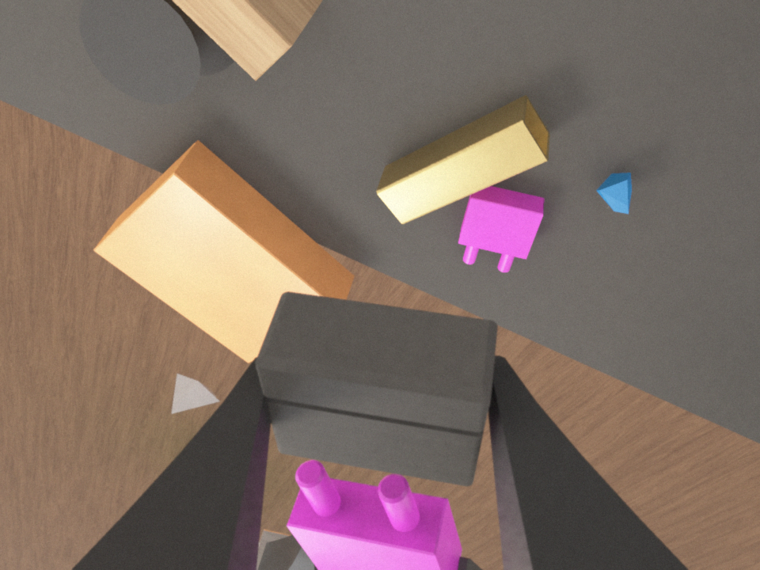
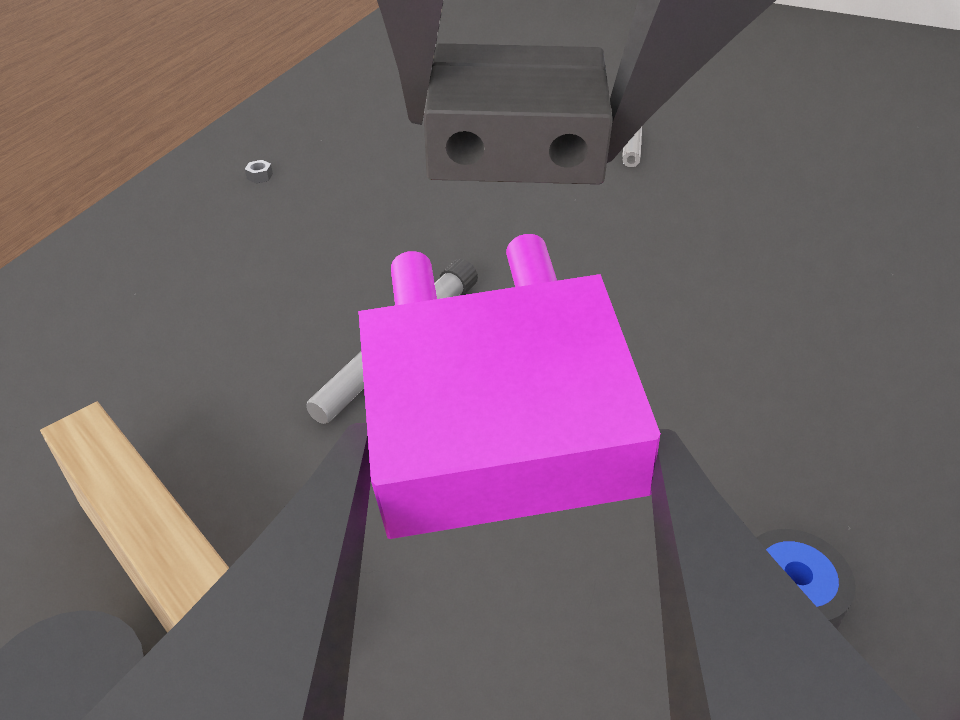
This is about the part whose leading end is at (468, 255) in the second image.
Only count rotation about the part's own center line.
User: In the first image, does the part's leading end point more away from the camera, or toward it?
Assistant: Toward

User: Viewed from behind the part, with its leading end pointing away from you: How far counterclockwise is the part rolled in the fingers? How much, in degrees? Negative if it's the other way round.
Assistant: 3

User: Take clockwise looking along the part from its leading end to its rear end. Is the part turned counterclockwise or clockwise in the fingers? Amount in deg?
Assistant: 3° clockwise

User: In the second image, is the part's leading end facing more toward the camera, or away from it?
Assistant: Away
